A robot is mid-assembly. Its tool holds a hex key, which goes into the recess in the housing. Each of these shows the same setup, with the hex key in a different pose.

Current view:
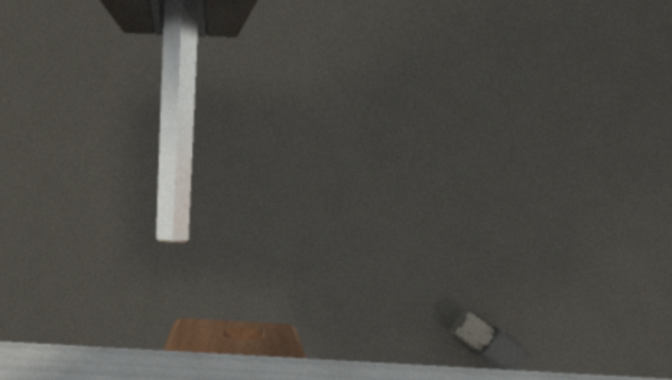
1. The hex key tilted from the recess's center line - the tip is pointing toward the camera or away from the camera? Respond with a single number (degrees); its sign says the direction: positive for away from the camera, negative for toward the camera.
-1
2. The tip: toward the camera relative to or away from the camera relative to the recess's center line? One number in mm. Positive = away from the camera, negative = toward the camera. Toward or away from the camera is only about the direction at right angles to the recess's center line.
18.6
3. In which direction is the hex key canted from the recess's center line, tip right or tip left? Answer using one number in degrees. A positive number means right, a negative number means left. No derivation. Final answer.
0

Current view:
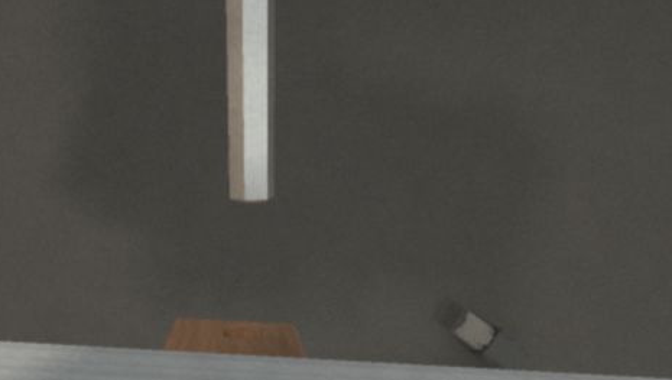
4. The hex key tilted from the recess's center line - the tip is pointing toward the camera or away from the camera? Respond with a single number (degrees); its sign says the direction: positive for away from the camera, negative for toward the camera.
4
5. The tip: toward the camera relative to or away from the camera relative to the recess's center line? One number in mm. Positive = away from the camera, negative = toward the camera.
-2.0
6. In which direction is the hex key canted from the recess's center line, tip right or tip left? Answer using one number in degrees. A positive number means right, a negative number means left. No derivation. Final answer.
4

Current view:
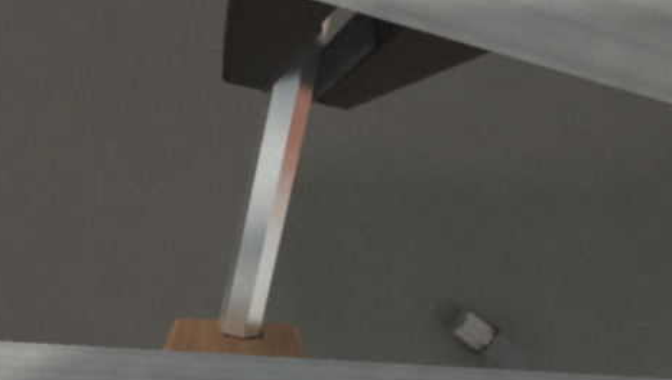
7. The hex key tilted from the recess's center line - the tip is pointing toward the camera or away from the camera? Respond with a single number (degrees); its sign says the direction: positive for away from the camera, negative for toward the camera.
2
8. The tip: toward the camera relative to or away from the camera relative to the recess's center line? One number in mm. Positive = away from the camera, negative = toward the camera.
-1.5
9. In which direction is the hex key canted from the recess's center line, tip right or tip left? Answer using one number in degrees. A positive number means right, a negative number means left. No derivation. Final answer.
-8

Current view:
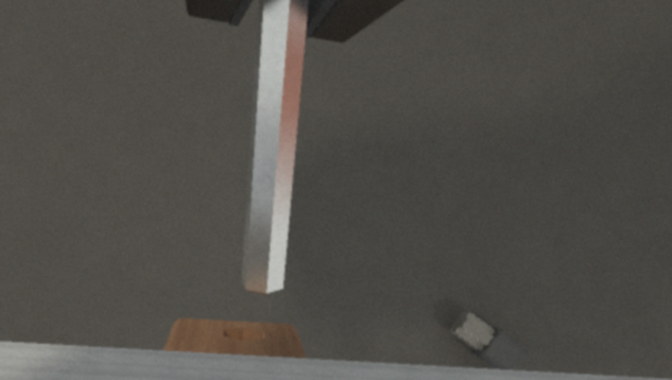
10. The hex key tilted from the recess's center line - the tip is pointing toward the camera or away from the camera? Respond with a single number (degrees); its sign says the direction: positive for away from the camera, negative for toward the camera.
10
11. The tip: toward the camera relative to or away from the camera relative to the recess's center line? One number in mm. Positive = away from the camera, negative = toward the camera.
-0.8
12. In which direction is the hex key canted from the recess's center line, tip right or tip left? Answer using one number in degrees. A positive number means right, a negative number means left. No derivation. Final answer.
0

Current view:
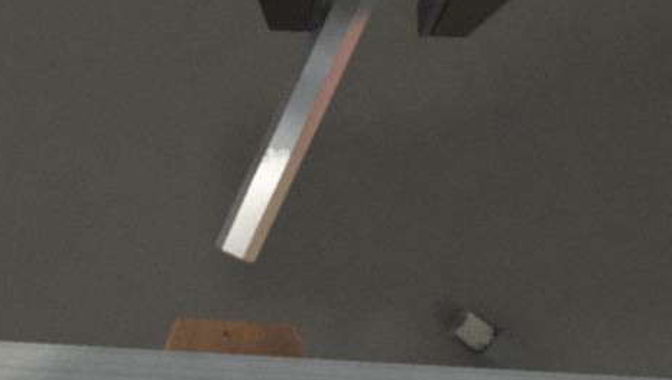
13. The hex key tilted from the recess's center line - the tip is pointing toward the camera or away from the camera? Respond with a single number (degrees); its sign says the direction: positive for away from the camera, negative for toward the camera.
-3
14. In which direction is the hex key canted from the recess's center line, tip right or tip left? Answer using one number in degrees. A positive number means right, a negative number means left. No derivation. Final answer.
-22
